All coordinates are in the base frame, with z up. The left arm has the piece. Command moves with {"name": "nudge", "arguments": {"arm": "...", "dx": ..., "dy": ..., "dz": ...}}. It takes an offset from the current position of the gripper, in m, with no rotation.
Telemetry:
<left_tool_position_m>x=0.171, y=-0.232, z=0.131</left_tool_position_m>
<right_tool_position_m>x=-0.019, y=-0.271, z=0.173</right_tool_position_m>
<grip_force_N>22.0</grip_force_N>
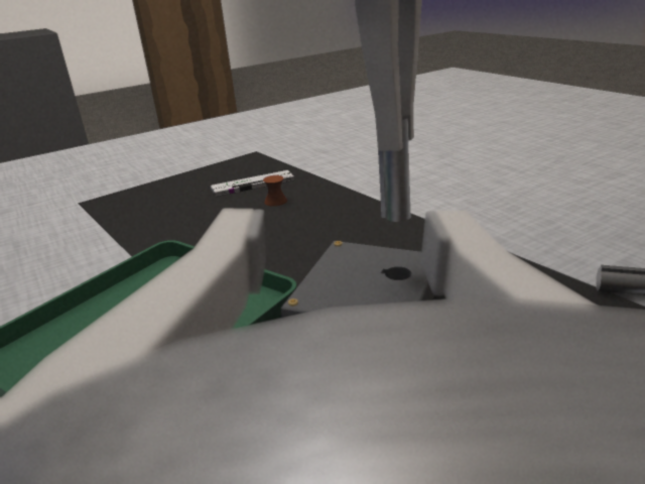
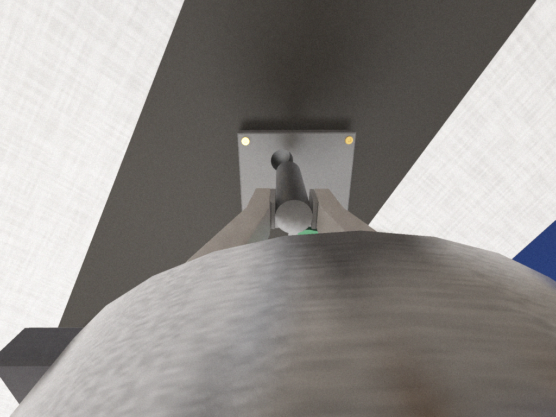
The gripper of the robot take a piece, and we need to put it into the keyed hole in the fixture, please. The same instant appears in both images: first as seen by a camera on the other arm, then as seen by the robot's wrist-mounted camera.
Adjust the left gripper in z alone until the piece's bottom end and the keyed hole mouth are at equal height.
{"name": "nudge", "arguments": {"arm": "left", "dx": 0.000, "dy": 0.000, "dz": -0.039}}

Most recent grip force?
22.0 N
